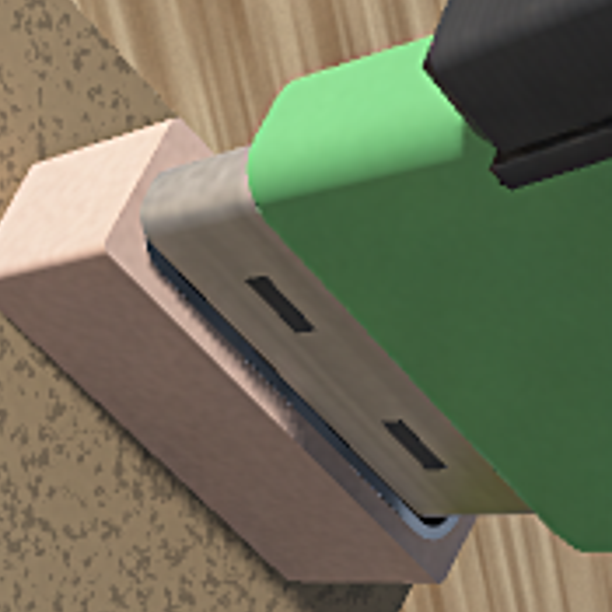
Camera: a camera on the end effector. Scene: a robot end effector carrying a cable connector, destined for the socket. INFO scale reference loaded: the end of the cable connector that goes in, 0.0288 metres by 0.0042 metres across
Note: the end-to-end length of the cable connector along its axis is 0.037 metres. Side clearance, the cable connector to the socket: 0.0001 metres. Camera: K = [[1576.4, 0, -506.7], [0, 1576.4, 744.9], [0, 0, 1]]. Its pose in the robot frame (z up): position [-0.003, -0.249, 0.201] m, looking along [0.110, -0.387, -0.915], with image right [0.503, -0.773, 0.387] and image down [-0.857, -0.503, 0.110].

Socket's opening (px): (317, 365)
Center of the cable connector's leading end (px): (302, 353)
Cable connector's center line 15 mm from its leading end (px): (574, 316)
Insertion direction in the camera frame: [-0.39, -0.11, 0.92]
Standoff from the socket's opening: 1 mm
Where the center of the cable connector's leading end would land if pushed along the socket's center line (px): (285, 355)
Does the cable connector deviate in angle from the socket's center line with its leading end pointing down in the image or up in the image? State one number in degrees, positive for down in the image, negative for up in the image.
0
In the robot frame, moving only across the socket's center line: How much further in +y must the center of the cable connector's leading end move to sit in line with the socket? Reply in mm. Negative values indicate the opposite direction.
-2
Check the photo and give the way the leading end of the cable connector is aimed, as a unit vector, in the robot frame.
[0.00, 0.00, -1.00]
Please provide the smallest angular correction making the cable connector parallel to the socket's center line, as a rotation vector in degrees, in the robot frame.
[0, 0, 0]
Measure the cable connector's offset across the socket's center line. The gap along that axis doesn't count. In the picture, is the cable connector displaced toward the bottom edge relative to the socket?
No
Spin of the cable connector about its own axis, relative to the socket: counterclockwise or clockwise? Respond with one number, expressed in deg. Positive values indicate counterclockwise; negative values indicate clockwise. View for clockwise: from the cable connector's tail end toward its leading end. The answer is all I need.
0
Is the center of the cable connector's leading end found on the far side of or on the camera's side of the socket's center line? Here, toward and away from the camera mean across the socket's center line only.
Camera's side
